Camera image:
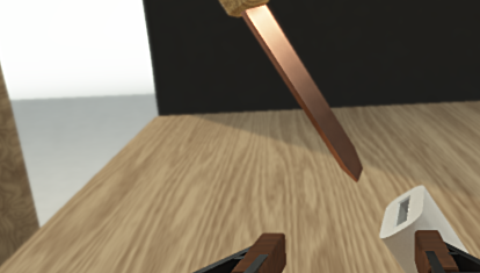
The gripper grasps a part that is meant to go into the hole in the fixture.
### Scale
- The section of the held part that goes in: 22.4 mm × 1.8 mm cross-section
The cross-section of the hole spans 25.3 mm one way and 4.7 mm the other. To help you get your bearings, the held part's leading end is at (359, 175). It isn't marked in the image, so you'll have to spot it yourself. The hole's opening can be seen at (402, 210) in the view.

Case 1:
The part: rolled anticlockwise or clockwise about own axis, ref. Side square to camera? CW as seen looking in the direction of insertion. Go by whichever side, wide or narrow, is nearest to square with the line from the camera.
clockwise

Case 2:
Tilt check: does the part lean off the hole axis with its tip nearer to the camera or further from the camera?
further

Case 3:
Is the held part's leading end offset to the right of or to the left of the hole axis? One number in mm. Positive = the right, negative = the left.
-5.4

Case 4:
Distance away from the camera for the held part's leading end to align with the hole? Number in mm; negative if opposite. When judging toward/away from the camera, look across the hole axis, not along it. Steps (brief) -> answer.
Tip at (359, 175), hole at (402, 210)
Gap along the axis ≈ 22.4 mm
Pushed straight in, it lands at (393, 223)
Its miss has a component of 5.8 px nearer to the camera
Scale that way ≈ 0.75 px/mm
Offset = 5.8 / 0.75 = 7.7 mm
Answer: 7.7

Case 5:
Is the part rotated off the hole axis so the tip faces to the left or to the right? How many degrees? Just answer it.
left, 2°

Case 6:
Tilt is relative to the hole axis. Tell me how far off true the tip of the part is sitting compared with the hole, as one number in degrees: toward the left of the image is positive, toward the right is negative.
2°
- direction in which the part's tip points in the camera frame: [0.52, 0.81, 0.27]
